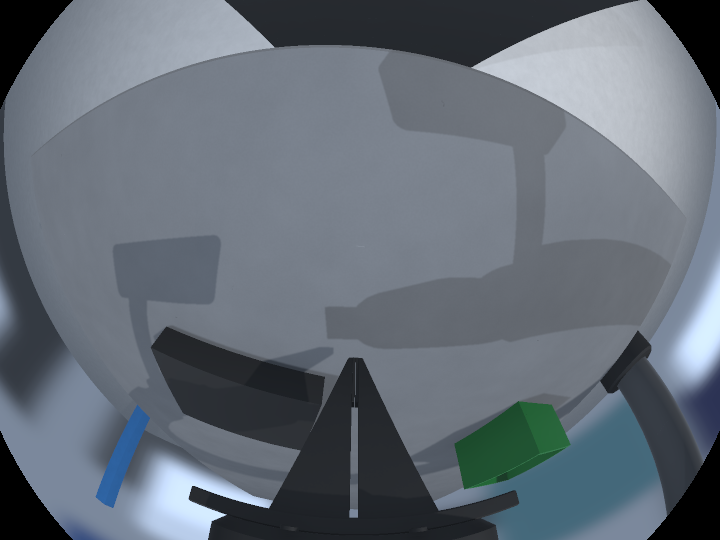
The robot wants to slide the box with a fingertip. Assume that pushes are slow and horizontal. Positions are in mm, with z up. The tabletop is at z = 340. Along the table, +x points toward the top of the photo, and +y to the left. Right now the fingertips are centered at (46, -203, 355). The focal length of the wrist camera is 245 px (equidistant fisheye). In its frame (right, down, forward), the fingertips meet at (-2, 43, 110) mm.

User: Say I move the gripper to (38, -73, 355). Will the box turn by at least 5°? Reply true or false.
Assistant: true

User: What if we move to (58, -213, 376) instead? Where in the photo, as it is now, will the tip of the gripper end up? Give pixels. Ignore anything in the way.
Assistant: (379, 381)
